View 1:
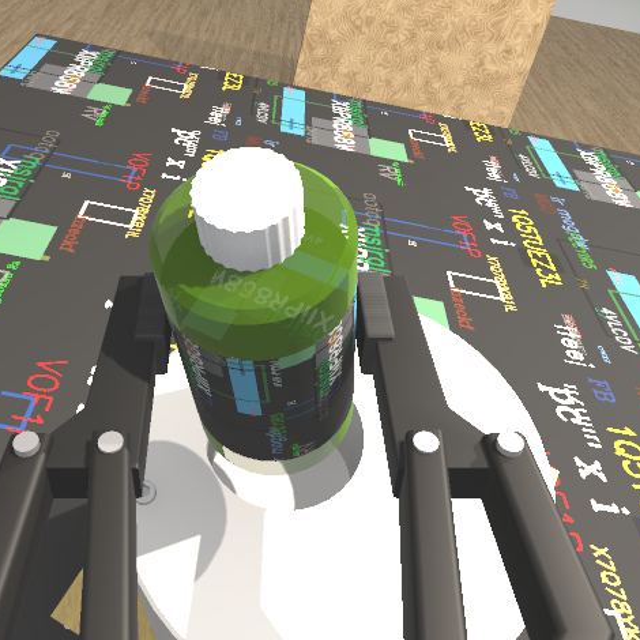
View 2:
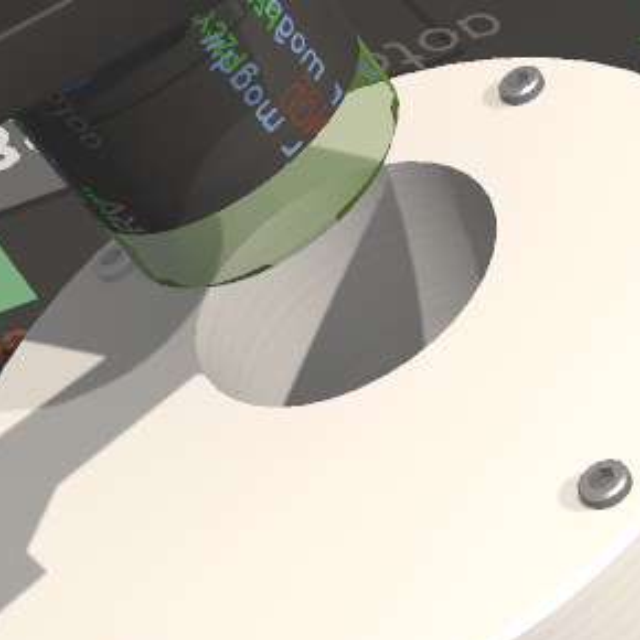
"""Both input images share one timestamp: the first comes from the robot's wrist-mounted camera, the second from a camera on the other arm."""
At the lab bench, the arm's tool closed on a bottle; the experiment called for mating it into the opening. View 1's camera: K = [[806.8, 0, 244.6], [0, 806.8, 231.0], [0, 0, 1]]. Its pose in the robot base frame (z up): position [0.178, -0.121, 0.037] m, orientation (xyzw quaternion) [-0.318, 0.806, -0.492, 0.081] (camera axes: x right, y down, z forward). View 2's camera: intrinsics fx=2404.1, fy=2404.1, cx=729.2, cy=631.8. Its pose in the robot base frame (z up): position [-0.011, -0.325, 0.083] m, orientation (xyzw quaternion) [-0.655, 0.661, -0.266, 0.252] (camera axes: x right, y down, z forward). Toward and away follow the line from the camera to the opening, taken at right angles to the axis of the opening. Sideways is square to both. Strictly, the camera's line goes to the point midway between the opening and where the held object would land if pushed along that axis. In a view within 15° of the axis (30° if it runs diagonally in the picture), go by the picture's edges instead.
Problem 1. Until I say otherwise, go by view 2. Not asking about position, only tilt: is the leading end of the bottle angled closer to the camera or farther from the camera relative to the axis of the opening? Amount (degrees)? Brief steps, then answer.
If it were straight, the bottle would be seen about 58° from end-on
It's seen about 62° from end-on
Its tail end leans 62 - 58 = 4° farther from the camera, so its leading end points closer to the camera
Answer: 4° closer

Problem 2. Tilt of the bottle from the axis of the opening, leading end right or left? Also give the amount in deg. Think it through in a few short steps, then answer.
Leading end at (272, 184)
20 mm back along its center line: (183, 69)
If it were straight, that would be at (194, 69)
The difference has a component of 9.5 px left
At about 7.97 px/mm, that's 9.5 / 7.97 = 1.2 mm
Its tail end leans asin(1.2 / 20) = 3° that way, so its leading end points right
Answer: 3° right

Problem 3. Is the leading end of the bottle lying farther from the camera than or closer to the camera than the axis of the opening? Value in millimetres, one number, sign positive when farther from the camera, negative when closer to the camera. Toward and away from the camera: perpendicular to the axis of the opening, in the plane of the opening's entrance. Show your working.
View 2: leading end at (272, 184), opening at (344, 280)
View 1: leading end at (276, 403), opening at (283, 431)
Let g be the gap along the axis, d the offset away from view 2's camera, and s the offset to the right in view 2
s ≈ -0.8 mm
In view 2 it looks 15.3 mm out along the axis: 0.82 g + 0.57 d = 15.3
In view 1 it looks -2.7 mm across the axis (right is positive): -0.99 d + 0.11 s = -2.7
Solving: g = 16.8 mm, d = 2.6 mm
Answer: 2.6
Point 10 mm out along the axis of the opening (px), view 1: (285, 415)
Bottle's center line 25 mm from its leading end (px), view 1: (269, 358)
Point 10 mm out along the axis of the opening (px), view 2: (308, 227)
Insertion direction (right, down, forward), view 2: [0.35, 0.59, 0.73]
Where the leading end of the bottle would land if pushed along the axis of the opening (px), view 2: (333, 274)
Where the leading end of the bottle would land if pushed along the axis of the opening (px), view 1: (274, 432)

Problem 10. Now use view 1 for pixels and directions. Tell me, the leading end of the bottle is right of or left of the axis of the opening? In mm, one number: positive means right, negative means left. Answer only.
-2.7

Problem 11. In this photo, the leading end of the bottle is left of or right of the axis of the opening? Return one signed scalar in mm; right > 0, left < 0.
-2.7
